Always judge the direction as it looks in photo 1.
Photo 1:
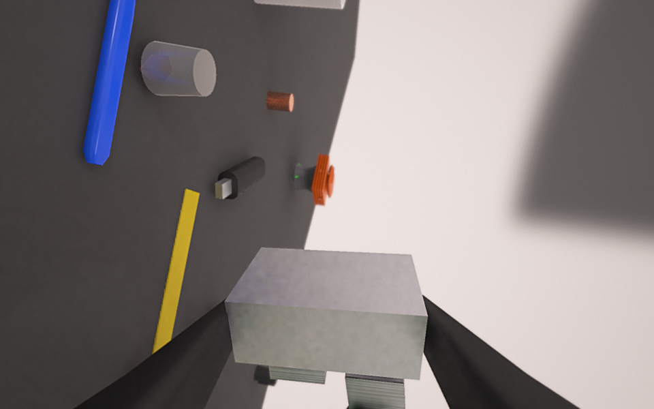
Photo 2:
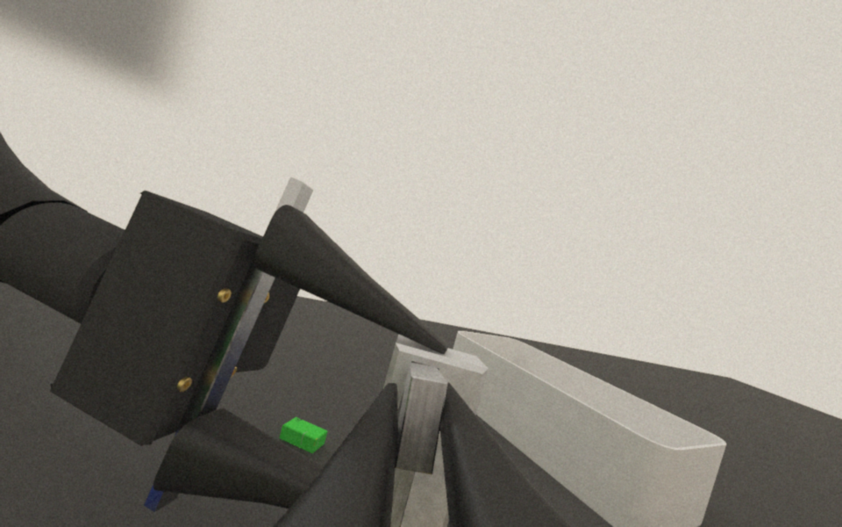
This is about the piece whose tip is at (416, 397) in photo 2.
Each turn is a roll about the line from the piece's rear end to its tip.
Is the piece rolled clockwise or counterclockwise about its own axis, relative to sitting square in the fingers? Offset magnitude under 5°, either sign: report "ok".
counterclockwise
